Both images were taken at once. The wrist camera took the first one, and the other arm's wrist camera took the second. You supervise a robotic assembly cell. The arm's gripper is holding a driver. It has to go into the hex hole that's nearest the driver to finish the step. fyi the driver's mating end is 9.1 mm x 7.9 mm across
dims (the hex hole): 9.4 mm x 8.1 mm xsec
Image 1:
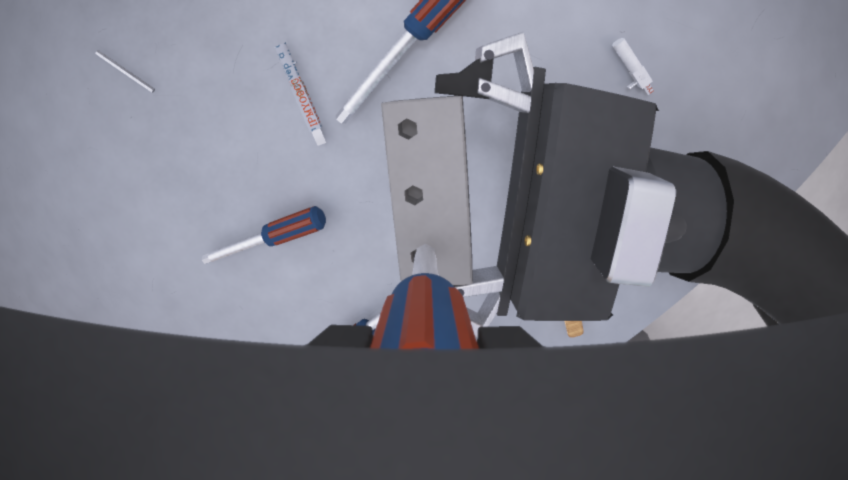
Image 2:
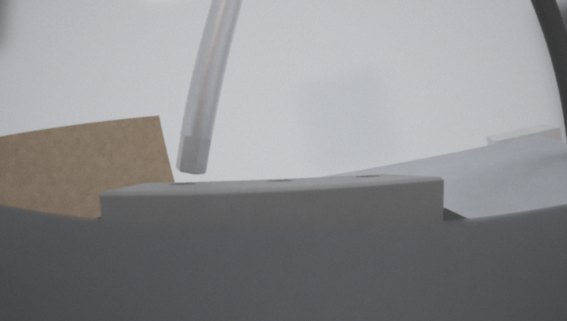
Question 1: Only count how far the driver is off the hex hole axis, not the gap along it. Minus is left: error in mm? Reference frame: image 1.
2 mm

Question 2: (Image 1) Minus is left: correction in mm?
-2 mm

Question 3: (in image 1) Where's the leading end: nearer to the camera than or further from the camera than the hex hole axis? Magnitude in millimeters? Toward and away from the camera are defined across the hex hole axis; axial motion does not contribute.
Nearer, 4 mm

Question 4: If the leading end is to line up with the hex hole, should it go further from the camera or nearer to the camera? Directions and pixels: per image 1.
Further

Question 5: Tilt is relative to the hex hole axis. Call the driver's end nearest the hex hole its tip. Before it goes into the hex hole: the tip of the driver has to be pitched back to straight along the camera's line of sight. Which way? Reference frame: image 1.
Toward the lens

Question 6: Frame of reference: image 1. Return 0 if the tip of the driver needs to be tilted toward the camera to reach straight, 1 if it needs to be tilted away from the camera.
0

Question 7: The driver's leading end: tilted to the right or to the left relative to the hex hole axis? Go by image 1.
Left

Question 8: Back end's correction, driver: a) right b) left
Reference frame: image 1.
b

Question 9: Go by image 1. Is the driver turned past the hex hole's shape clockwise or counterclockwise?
clockwise

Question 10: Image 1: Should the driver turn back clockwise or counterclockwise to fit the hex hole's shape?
counterclockwise

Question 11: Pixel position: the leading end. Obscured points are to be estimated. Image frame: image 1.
x=425, y=253

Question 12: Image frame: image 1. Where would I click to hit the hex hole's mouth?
x=419, y=256

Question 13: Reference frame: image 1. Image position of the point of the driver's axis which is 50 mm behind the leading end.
x=425, y=280

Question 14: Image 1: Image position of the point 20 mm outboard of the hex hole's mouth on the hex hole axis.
x=414, y=275

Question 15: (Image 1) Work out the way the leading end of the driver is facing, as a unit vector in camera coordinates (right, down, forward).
[0.01, -0.15, 0.99]

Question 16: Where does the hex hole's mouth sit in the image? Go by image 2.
x=182, y=183

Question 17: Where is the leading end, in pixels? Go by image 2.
x=190, y=171

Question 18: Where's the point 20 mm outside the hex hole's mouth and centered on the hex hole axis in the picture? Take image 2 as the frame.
x=180, y=117

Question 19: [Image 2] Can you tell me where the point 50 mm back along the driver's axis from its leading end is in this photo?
x=225, y=5

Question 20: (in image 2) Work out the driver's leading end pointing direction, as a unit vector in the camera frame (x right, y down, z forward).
[-0.19, 0.98, 0.07]

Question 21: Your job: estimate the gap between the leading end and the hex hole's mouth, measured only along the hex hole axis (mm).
4 mm

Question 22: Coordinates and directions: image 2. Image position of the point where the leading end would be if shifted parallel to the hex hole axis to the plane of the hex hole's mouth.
x=190, y=184

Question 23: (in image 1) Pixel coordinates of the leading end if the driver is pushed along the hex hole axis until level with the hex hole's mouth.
x=426, y=250

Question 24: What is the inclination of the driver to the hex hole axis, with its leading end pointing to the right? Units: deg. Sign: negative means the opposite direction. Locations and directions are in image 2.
-10

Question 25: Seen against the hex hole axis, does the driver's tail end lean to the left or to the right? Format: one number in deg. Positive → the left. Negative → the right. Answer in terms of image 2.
-10
